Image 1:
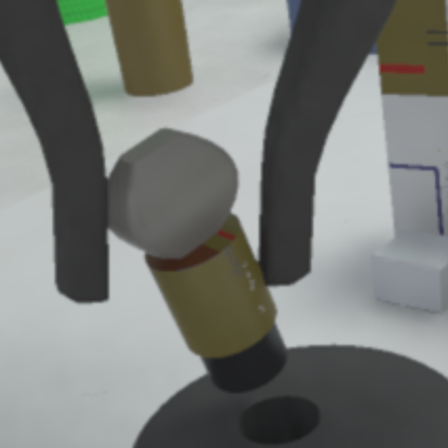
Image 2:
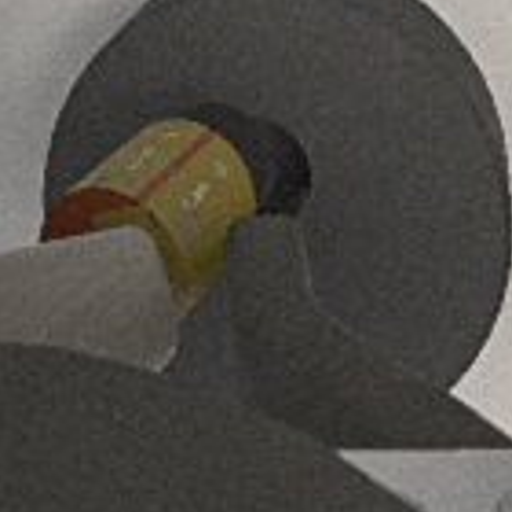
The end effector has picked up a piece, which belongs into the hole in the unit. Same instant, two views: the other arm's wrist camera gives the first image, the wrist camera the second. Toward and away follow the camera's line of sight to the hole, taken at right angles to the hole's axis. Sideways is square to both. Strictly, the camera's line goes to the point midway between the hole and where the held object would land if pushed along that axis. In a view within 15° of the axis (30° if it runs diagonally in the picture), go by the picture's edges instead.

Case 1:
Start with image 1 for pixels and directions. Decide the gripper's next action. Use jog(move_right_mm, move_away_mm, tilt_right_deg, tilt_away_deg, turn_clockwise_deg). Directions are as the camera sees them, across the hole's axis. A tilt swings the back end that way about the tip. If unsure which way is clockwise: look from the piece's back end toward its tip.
jog(3.5, -4.4, 12, 6, 0)
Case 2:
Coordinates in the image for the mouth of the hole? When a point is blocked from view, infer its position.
(279, 419)
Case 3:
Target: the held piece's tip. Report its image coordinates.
(250, 366)
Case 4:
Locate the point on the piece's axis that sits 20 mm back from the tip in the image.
(207, 273)
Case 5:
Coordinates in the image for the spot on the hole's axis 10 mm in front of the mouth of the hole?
(271, 369)
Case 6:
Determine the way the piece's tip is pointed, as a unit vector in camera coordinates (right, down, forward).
[0.33, 0.80, 0.51]
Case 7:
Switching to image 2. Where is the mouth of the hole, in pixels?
(253, 174)
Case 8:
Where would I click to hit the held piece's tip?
(220, 159)
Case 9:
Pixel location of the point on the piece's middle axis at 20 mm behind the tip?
(141, 237)
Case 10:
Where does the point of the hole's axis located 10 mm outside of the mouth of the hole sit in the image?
(239, 208)
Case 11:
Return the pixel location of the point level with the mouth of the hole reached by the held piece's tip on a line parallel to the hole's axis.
(233, 132)
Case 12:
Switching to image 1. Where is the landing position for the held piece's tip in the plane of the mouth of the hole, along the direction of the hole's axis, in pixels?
(257, 408)
